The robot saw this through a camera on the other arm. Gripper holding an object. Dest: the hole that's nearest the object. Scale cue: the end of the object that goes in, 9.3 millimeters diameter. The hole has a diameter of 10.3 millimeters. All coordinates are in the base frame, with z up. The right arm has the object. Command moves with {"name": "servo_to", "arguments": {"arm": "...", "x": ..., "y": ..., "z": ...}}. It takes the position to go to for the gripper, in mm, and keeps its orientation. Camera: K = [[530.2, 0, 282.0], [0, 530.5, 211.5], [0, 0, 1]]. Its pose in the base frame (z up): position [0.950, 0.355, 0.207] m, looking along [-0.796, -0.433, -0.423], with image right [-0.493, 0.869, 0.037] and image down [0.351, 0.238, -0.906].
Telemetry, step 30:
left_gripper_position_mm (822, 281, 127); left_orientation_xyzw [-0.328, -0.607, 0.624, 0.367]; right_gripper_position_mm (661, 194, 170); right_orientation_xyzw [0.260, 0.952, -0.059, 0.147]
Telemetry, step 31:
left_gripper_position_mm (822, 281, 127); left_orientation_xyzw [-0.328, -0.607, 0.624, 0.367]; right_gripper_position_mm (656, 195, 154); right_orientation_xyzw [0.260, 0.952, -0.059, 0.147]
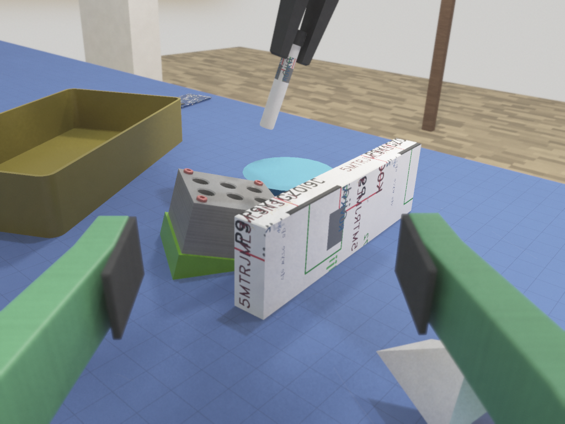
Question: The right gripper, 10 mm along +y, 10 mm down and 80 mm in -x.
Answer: {"name": "servo_to", "arguments": {"arm": "right", "x": 576, "y": 205, "z": 144}}
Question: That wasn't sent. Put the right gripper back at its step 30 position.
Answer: {"name": "servo_to", "arguments": {"arm": "right", "x": 661, "y": 194, "z": 170}}
